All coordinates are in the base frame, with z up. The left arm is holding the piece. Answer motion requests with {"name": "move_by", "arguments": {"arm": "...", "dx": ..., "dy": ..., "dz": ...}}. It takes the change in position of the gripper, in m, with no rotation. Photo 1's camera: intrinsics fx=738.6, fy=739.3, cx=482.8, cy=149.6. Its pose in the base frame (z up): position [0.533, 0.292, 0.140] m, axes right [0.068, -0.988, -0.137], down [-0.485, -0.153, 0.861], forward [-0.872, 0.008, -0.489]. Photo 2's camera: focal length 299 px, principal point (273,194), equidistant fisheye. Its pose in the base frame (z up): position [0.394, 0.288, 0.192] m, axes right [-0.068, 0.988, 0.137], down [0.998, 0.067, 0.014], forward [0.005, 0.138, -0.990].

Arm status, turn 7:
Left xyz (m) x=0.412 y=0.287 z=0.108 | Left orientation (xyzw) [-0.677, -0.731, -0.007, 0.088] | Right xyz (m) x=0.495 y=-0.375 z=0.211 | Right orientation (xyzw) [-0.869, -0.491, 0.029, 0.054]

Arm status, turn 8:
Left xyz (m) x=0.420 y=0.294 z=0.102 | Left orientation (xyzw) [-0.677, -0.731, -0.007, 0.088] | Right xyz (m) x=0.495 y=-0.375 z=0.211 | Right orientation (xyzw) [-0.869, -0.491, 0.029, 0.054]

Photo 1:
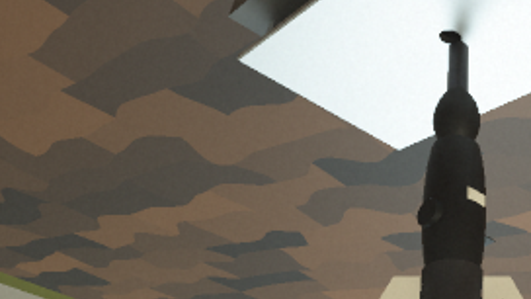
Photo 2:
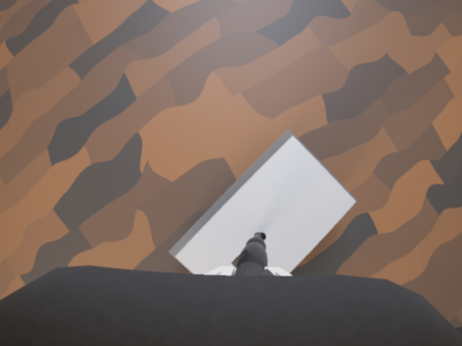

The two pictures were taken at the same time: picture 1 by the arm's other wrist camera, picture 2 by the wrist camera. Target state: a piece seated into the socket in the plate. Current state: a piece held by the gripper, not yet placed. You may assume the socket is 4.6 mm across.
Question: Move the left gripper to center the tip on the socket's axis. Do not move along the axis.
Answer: {"name": "move_by", "arguments": {"arm": "left", "dx": 0.001, "dy": 0.002, "dz": 0.000}}
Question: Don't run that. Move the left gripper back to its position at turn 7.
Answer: {"name": "move_by", "arguments": {"arm": "left", "dx": -0.008, "dy": -0.007, "dz": 0.006}}
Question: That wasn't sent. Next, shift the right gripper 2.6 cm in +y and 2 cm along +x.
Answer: {"name": "move_by", "arguments": {"arm": "right", "dx": 0.020, "dy": 0.026, "dz": 0.000}}
